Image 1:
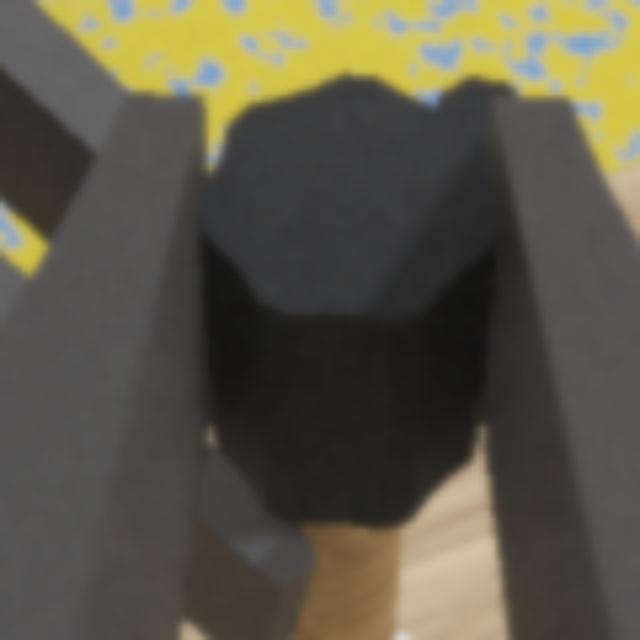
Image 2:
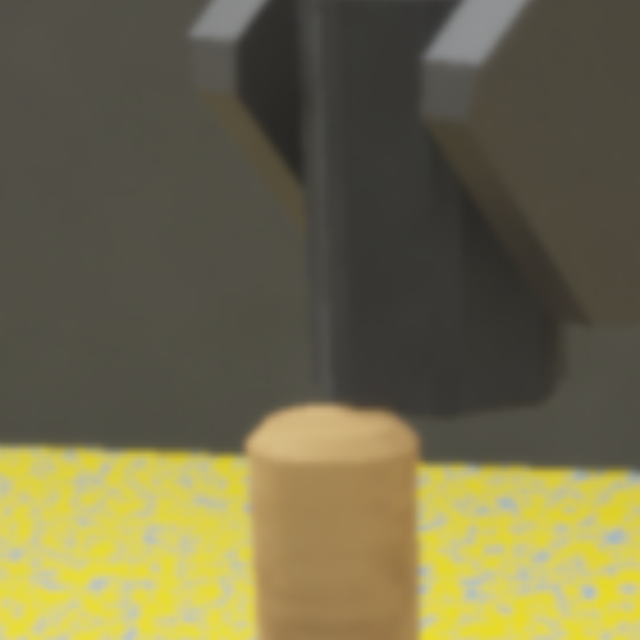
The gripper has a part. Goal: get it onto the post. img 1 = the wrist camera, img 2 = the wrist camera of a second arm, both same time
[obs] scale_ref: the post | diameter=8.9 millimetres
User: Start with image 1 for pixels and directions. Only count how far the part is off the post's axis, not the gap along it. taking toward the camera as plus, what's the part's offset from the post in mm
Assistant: +8.6 mm
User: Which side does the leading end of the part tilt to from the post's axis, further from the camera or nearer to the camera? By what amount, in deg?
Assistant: nearer, 0.6°
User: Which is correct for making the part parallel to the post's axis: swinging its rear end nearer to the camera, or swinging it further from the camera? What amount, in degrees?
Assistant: nearer, 0.6°
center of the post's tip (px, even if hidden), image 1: (333, 283)
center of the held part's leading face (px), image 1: (346, 420)
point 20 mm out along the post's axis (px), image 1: (335, 54)
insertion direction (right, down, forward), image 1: [-0.03, 0.48, 0.88]
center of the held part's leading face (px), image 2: (440, 388)
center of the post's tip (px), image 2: (332, 421)
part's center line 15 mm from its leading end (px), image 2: (436, 94)
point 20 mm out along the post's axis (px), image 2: (322, 4)
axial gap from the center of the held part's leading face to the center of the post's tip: 0.2 mm
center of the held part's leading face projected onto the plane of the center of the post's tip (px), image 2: (440, 392)
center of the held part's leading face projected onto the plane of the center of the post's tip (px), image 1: (346, 422)
